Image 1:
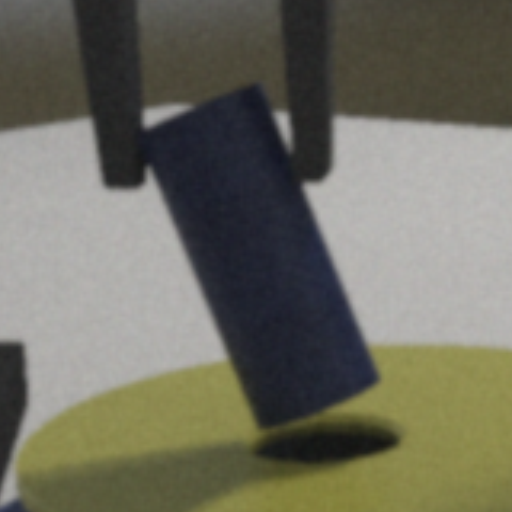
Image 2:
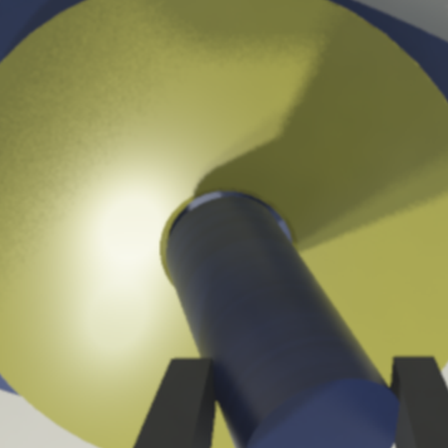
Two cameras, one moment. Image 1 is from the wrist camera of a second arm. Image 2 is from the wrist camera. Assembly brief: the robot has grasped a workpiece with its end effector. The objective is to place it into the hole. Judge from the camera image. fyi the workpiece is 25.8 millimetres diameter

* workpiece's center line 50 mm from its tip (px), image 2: (302, 400)
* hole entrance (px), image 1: (324, 437)

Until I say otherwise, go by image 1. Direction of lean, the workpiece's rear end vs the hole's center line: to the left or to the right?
left
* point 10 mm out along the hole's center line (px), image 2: (223, 272)
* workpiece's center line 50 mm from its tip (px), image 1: (219, 159)
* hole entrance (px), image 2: (228, 253)
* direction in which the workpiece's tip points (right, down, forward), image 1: [0.38, 0.92, 0.12]
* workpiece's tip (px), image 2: (224, 249)
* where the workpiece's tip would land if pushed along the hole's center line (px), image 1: (321, 444)

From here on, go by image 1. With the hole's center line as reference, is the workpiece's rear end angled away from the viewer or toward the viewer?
away
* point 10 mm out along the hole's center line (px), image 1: (322, 387)
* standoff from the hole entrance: 8 mm

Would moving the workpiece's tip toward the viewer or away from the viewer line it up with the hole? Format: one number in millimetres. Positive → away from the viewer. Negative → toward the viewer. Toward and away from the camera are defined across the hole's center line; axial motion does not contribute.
5
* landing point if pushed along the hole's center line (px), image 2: (227, 234)
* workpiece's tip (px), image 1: (319, 403)

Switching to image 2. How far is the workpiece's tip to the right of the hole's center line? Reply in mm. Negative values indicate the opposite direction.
-1

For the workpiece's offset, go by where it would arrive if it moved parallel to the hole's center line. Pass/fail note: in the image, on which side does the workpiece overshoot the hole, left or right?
Left
